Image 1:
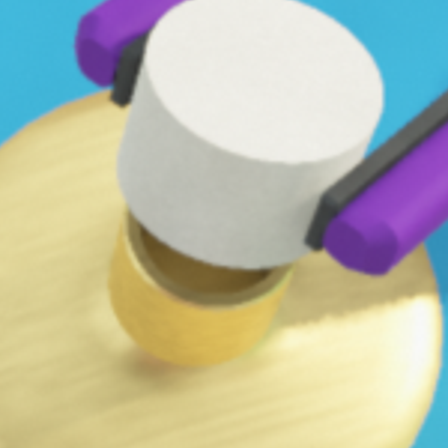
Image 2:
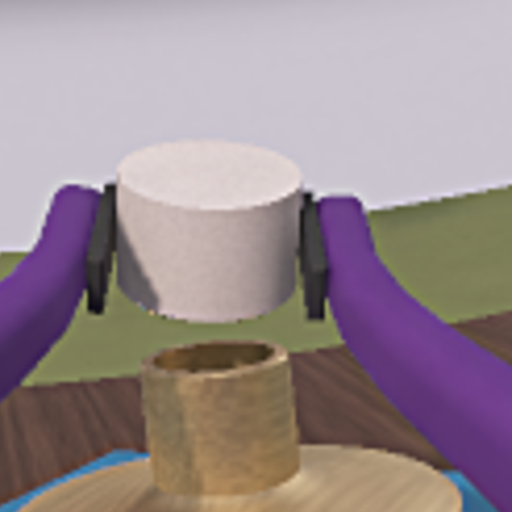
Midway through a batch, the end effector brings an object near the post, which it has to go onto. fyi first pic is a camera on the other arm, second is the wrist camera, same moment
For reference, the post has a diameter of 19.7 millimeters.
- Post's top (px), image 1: (213, 225)
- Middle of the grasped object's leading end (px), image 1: (227, 183)
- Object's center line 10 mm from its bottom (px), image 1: (250, 115)
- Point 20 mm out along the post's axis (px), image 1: (242, 142)
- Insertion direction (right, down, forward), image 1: [-0.02, 0.38, 0.92]
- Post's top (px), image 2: (213, 356)
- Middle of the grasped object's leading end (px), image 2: (206, 281)
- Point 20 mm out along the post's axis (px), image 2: (198, 212)
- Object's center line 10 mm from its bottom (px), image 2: (208, 213)
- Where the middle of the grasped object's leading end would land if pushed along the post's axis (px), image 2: (214, 356)
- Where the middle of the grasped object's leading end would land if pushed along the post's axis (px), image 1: (212, 225)
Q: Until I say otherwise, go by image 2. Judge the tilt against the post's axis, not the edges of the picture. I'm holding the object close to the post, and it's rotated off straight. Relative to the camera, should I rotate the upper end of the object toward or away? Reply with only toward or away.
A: away
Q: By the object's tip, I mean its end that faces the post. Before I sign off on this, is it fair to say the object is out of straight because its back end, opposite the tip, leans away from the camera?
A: No
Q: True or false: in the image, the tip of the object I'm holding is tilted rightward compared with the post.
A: False
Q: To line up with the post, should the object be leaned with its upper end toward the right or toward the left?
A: Its upper end should be leaned toward the left.
